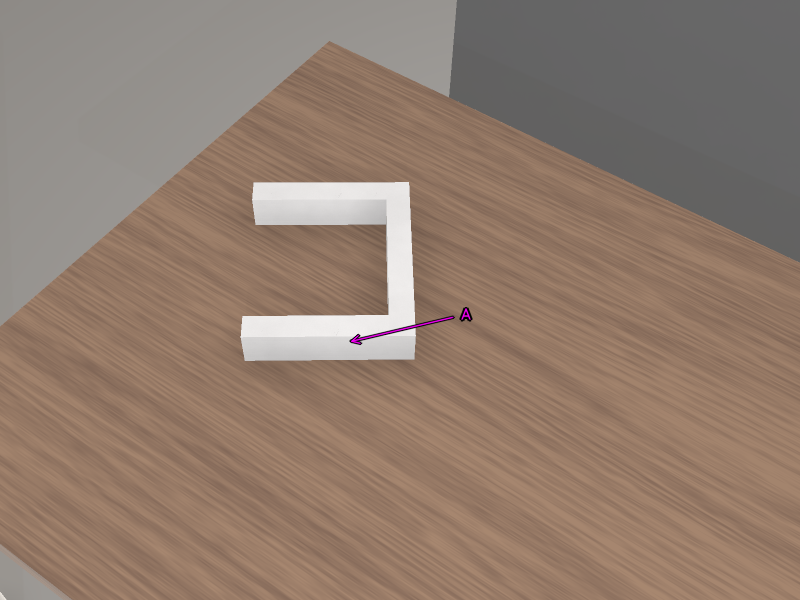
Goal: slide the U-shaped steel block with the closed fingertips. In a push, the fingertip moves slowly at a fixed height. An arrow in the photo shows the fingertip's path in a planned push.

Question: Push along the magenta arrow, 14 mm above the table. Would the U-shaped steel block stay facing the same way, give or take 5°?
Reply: No.
